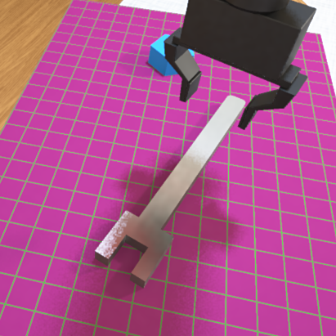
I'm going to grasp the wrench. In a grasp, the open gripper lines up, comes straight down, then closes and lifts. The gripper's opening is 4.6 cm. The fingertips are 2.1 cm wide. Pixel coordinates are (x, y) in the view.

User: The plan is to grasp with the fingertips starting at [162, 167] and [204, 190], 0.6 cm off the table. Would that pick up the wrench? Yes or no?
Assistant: Yes
